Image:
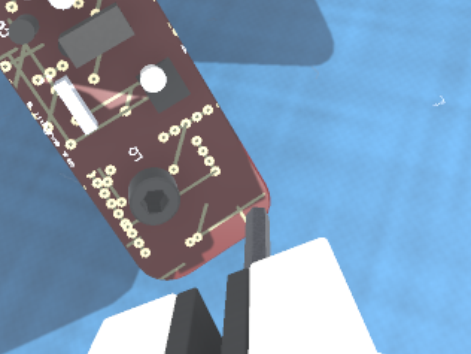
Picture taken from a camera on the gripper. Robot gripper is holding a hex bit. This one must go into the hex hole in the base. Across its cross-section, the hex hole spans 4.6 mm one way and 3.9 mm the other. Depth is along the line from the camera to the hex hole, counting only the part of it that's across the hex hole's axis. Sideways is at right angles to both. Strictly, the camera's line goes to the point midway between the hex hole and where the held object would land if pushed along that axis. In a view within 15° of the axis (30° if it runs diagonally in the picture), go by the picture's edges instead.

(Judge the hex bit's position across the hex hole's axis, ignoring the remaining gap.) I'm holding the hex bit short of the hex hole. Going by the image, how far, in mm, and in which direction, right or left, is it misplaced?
14.4 mm, right

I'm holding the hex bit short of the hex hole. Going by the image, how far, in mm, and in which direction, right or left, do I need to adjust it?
14.4 mm, left

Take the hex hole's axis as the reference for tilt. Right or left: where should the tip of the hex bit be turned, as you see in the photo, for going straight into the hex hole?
left

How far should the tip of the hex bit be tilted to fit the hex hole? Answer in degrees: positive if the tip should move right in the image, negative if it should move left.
-15°
